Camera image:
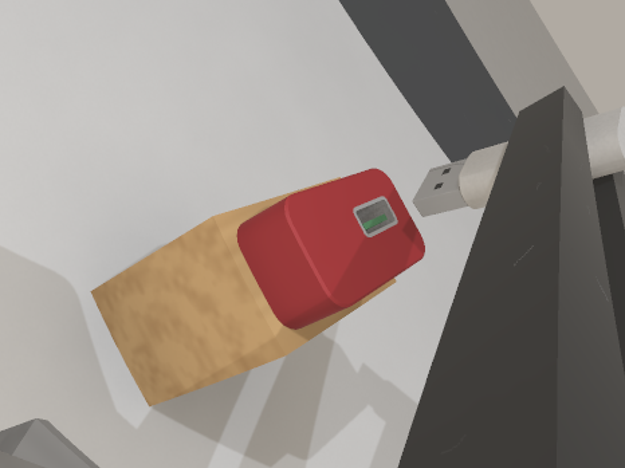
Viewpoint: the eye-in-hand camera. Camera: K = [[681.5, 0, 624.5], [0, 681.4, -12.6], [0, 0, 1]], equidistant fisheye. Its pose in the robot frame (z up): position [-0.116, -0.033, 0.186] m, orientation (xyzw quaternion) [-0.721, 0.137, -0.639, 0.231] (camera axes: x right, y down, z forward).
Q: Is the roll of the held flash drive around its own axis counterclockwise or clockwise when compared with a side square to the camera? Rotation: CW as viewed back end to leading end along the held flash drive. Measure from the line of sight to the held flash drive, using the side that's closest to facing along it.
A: Counterclockwise
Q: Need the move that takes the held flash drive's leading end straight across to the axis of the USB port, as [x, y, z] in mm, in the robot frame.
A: [-9.2, 0.2, 0.0]
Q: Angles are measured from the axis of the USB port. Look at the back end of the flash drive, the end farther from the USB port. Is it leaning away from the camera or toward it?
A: Toward it
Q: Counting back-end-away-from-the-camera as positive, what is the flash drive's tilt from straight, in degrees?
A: -6.9 degrees
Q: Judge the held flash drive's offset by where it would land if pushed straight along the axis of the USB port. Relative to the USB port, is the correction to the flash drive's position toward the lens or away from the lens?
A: Toward the lens
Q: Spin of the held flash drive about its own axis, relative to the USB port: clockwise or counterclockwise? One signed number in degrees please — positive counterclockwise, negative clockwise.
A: 24.0
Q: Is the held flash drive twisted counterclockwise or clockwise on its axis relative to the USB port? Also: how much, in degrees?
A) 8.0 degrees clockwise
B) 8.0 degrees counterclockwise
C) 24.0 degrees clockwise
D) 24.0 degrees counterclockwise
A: D
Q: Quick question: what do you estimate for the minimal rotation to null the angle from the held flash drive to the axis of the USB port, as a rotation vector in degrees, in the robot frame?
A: [-12, 6, 0]
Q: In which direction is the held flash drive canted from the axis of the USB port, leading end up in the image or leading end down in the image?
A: Up
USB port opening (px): x=376, y=216
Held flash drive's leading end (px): x=426, y=192
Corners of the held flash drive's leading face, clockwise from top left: x=429, y=168, x=439, y=184, x=422, y=218, x=411, y=201
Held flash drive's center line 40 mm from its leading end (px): x=597, y=145
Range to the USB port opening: 14.4 cm
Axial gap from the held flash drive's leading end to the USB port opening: 8.4 mm
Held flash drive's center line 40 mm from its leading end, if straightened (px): x=585, y=104
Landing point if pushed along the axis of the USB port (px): x=396, y=208
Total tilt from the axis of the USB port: 13.2 degrees
